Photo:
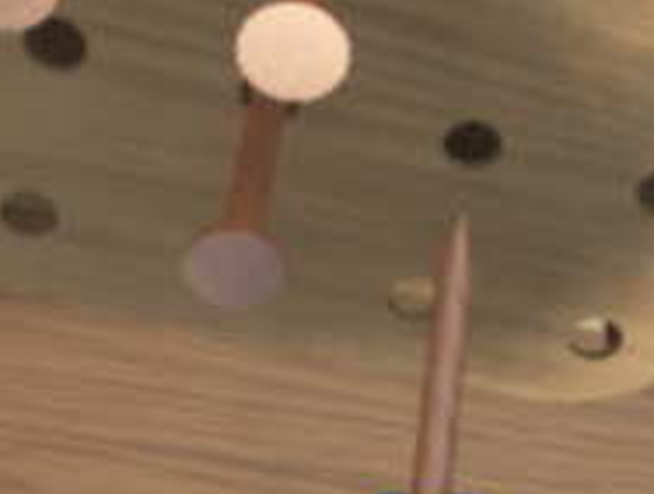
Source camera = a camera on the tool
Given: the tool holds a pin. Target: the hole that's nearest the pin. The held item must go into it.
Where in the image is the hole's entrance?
(472, 146)

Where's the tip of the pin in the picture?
(461, 214)

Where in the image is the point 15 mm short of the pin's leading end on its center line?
(445, 358)

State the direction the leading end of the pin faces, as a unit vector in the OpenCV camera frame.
[0.11, -0.95, 0.28]

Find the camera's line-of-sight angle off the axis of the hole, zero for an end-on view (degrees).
34

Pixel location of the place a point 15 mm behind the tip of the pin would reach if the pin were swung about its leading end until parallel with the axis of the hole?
(465, 309)

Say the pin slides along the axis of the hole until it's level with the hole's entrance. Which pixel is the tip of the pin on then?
(459, 166)

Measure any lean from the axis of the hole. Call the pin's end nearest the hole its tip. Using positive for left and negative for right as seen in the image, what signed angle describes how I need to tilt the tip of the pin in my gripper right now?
9°

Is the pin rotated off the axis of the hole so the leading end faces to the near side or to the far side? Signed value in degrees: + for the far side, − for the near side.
-42

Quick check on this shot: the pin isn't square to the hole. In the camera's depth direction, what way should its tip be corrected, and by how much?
Away from the camera, 42°

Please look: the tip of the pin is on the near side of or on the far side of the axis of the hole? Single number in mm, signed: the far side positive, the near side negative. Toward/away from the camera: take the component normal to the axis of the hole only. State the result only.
3

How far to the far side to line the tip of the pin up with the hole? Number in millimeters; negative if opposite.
-3
